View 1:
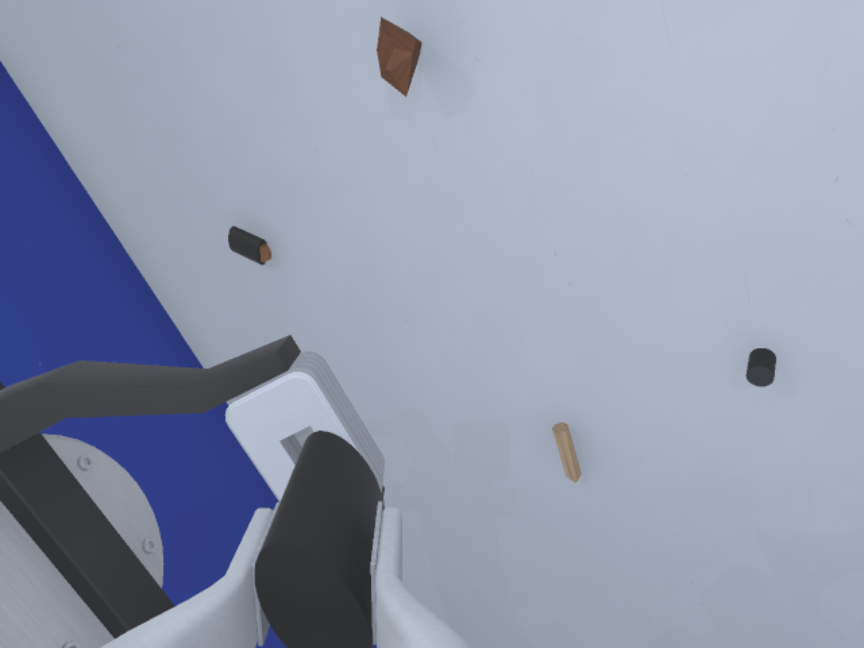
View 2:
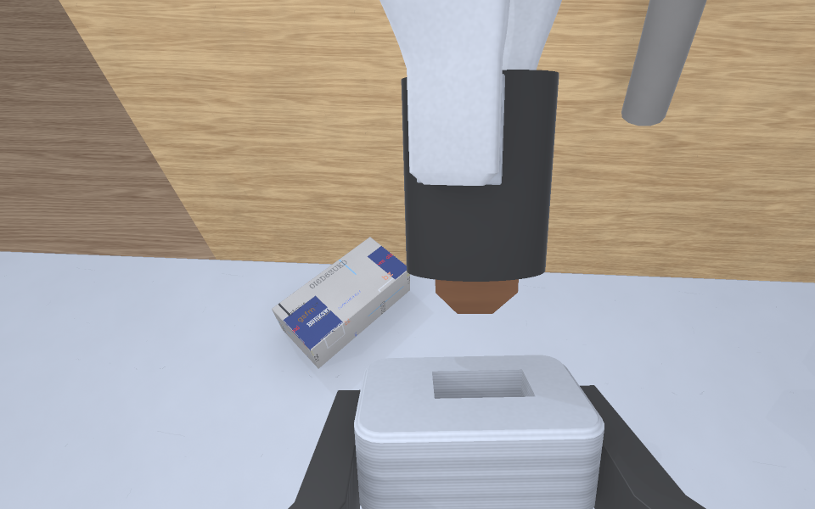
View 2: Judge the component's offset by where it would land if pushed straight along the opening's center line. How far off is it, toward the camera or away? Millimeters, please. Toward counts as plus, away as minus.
-10.9 mm

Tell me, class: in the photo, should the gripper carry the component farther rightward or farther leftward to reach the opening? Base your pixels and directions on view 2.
It should carry it farther rightward.

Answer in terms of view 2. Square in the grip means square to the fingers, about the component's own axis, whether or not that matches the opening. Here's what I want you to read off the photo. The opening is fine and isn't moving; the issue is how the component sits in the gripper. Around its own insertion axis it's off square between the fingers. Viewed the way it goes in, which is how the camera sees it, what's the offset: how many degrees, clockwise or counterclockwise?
25 degrees counterclockwise

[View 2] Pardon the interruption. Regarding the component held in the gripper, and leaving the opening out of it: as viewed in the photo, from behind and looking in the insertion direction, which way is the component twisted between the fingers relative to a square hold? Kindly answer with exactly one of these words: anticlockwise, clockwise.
anticlockwise

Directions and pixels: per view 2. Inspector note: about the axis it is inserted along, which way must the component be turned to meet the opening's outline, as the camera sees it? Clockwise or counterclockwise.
counterclockwise

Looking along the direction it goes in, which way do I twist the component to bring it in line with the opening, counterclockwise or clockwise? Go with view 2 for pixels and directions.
Twist it 3° counterclockwise.
